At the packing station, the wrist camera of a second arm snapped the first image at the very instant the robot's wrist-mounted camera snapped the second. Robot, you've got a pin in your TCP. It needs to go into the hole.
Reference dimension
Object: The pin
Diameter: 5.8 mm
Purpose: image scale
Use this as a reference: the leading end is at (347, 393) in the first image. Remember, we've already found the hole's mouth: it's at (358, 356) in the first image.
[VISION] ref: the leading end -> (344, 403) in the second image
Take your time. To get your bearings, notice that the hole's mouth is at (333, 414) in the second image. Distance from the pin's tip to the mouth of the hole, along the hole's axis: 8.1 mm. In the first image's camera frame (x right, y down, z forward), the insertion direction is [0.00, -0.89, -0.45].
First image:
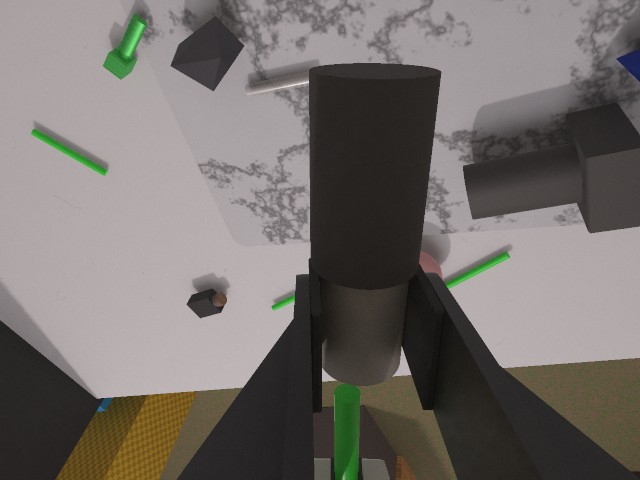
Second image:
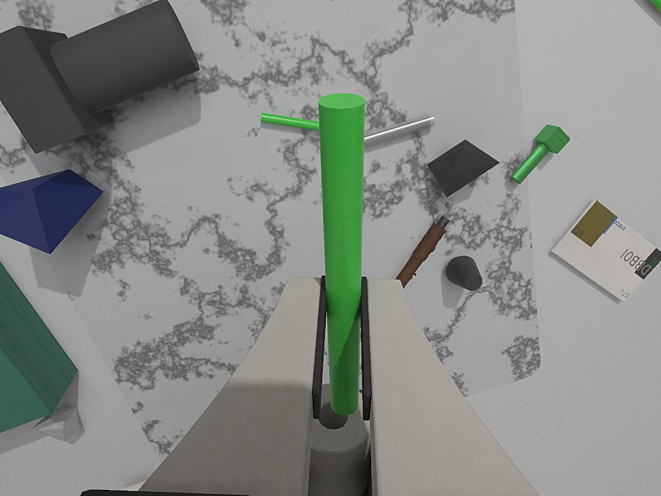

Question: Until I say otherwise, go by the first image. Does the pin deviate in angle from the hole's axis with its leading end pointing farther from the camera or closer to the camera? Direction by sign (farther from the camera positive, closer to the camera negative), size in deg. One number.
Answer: 0

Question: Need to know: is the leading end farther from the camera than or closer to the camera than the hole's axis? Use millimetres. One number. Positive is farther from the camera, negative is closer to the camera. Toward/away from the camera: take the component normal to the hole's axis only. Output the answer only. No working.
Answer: -3

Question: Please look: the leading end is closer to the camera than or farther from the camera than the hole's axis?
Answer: closer

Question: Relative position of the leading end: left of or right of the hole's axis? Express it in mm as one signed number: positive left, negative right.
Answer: +2

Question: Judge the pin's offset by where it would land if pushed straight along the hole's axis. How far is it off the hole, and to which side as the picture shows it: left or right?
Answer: 2 mm to the left

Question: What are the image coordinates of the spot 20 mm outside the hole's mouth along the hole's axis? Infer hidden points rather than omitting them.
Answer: (355, 422)

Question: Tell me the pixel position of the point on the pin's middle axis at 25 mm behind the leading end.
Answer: (346, 469)

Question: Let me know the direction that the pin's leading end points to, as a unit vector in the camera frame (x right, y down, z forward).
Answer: [-0.02, -0.90, -0.44]

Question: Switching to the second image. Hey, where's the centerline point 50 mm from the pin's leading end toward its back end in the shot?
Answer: (342, 187)

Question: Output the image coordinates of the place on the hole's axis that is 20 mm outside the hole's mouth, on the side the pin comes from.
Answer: (333, 354)

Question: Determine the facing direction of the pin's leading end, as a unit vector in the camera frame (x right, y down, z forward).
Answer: [0.02, 0.80, 0.59]

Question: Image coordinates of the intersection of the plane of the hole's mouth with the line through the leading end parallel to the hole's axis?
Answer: (343, 425)

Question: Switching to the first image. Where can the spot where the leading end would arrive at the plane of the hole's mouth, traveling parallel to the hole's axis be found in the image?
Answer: (348, 365)

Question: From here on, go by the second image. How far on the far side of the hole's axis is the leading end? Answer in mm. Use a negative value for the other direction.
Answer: -3

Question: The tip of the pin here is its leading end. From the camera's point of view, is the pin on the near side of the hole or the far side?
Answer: The near side.
